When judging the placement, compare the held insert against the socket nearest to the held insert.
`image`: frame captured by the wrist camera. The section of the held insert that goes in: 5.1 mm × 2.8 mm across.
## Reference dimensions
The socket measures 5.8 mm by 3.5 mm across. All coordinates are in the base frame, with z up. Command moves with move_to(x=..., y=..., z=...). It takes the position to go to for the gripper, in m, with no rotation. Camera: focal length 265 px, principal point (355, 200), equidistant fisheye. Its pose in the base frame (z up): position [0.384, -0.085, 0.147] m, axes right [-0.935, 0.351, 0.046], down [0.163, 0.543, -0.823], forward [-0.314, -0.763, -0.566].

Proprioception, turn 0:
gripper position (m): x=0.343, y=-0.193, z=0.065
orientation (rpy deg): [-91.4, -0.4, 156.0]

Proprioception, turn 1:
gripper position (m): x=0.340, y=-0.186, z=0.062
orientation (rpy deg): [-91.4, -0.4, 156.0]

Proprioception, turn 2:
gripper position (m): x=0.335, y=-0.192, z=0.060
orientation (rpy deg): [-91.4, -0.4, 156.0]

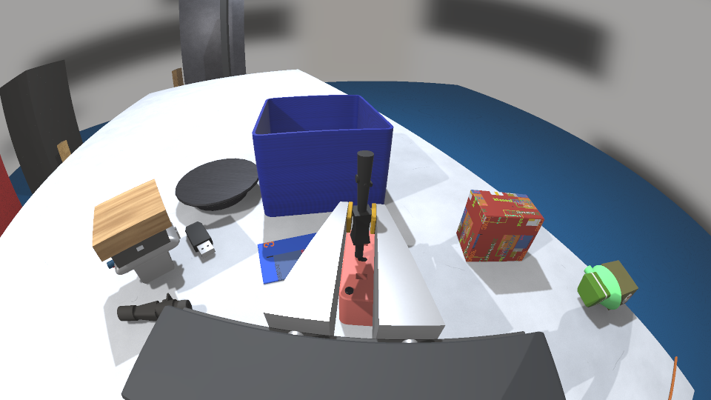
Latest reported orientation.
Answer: [-91.4, -0.4, 156.0]
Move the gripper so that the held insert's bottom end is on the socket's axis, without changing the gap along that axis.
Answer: move_to(x=0.333, y=-0.190, z=0.060)
